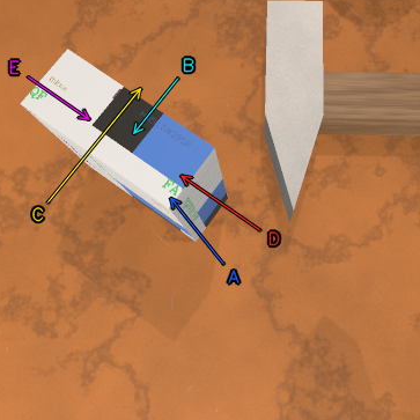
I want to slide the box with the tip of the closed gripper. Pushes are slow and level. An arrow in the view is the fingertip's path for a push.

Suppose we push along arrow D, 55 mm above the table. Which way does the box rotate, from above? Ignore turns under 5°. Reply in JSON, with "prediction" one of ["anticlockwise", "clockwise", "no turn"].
{"prediction": "no turn"}
